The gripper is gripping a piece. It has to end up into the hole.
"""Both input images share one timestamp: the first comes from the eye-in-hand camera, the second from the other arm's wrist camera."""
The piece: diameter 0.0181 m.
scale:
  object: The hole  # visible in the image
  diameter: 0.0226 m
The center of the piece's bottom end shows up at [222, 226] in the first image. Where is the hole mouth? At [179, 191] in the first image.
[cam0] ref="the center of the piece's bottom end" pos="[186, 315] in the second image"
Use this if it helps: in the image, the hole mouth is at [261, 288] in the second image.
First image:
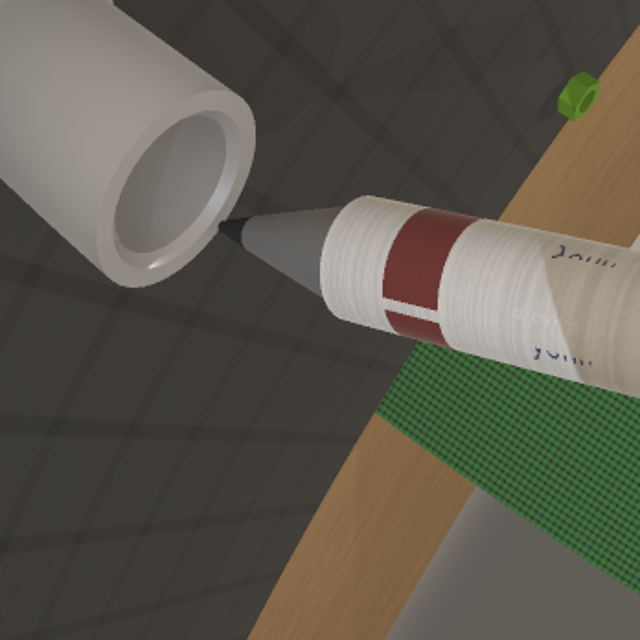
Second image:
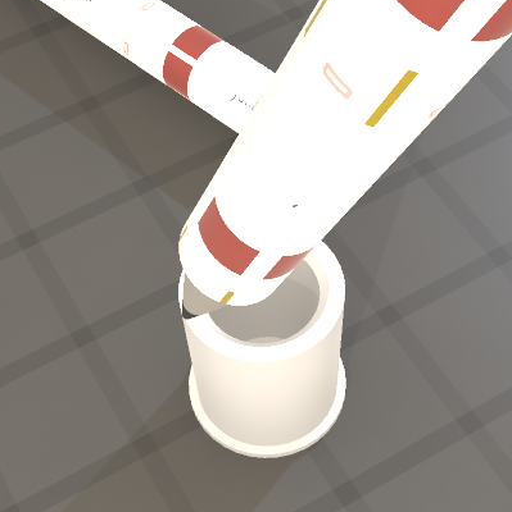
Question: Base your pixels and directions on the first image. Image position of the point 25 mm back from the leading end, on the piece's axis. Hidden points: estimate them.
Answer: [336, 253]
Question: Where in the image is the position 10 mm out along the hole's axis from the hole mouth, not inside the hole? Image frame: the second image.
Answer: [260, 259]
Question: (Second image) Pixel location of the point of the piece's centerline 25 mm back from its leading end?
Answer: [224, 264]
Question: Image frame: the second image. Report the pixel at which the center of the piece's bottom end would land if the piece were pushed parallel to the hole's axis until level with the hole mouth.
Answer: [186, 316]
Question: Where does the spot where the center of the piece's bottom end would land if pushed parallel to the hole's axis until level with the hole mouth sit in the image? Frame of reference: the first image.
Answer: [220, 224]
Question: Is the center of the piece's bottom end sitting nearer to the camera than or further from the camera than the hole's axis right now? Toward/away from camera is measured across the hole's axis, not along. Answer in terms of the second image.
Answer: nearer
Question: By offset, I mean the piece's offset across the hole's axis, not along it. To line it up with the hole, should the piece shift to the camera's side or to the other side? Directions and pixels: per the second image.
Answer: the other side
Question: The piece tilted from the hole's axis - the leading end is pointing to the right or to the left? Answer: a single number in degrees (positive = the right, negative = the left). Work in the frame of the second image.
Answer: -19.4
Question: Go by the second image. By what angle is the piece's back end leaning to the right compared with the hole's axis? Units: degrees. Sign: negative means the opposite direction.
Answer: 19.4
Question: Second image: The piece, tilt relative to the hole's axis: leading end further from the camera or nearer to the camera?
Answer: further
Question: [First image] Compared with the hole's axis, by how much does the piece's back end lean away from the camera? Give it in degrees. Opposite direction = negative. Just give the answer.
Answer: -15.9
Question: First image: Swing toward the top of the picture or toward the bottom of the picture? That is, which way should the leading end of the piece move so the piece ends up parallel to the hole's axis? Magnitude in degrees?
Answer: 16.4° up
